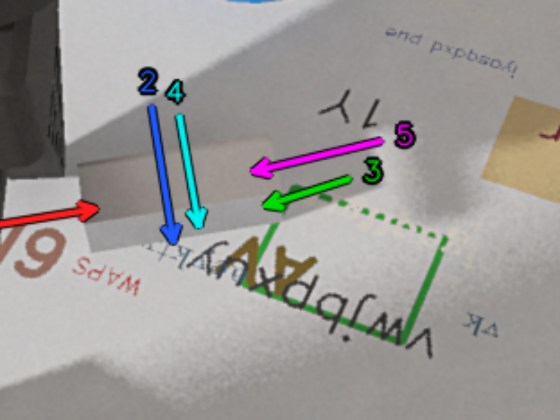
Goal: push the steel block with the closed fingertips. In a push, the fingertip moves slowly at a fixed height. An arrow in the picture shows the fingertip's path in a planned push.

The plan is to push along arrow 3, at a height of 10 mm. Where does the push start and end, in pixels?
From (348, 179) to (266, 205)

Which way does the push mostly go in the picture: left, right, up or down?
left

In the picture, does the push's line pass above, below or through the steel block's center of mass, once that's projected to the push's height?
Below it

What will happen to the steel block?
It slides, and turns clockwise by about 10° (seen from above).
